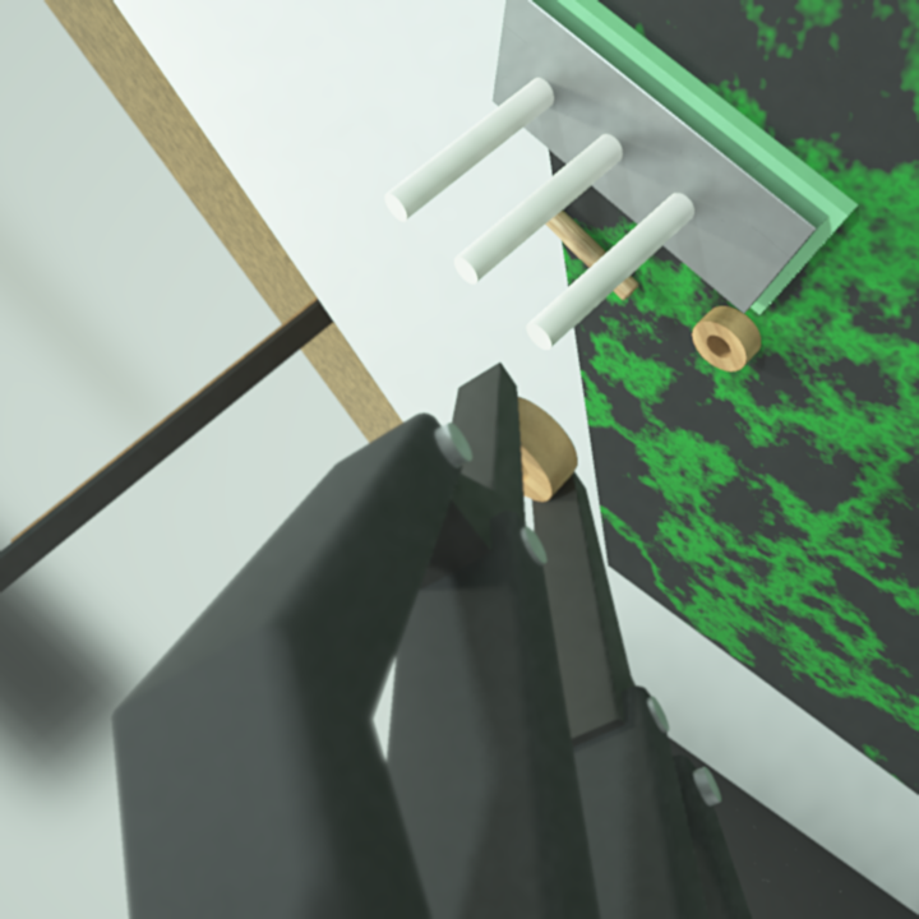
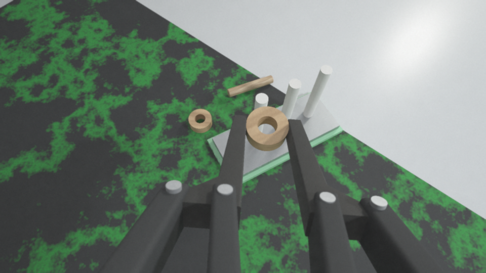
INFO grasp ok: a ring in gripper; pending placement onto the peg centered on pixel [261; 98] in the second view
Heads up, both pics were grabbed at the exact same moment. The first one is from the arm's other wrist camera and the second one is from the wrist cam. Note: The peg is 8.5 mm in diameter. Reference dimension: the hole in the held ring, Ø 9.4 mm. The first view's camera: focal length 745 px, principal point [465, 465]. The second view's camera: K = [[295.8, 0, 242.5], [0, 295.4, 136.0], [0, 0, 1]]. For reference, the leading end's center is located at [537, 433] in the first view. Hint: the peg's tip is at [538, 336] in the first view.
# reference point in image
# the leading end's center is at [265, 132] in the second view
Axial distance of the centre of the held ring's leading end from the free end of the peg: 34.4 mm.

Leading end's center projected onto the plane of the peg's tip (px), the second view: [260, 159]
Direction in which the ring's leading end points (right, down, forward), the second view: [-0.02, 0.40, 0.92]
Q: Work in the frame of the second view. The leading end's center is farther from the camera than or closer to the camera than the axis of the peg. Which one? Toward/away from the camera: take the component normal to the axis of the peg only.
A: Closer
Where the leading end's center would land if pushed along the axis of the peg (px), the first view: [651, 324]
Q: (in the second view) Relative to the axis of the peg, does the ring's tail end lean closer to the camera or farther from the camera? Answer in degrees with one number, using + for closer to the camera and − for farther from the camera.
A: 4
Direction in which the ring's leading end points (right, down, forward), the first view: [0.66, -0.67, 0.32]
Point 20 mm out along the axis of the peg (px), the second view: [264, 79]
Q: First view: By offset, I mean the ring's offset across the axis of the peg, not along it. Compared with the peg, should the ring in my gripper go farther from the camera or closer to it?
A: It should go farther from the camera.
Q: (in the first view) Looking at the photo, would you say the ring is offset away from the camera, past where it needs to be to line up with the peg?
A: No
